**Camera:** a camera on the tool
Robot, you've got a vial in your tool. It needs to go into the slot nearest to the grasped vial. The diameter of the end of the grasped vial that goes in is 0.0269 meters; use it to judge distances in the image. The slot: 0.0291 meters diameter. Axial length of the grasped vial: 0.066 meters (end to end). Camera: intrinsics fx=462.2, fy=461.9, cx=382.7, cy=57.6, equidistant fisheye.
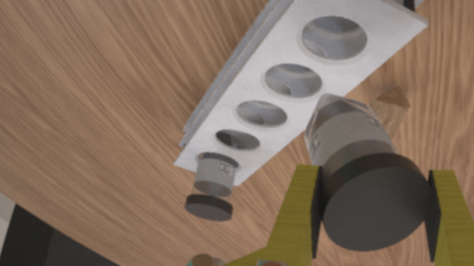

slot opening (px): x=334, y=42
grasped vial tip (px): x=327, y=100
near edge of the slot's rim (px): x=336, y=19
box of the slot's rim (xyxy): [301, 18, 367, 62]
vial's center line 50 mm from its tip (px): x=363, y=177
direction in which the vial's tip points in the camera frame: [-0.32, -0.40, 0.86]
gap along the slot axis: 30.0 mm
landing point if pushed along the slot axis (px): x=333, y=43
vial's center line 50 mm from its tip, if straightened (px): x=316, y=220
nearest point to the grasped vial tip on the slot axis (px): x=328, y=99

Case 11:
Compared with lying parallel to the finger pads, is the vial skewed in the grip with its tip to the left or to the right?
left

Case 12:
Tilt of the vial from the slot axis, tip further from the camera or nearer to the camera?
further

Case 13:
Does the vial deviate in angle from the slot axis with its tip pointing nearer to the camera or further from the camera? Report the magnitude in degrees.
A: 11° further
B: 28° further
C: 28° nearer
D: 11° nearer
B

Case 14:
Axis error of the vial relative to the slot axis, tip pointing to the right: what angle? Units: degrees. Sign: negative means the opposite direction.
-15

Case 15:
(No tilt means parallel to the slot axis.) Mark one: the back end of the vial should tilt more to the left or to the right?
left
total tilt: 32°
